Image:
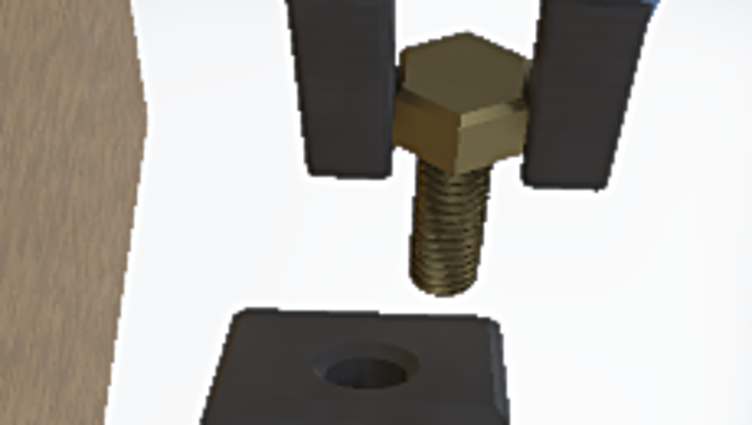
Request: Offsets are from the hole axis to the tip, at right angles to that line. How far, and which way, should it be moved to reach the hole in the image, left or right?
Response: 8.1 mm left
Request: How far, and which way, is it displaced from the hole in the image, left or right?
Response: 8.1 mm right
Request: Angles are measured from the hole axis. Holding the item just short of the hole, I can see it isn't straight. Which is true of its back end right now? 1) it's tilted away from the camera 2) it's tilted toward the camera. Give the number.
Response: 2
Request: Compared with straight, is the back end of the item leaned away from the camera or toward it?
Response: Toward the camera
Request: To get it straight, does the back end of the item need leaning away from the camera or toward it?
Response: Away from the camera
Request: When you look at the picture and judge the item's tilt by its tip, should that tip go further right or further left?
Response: The tip should go further right.
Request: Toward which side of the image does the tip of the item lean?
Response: Left
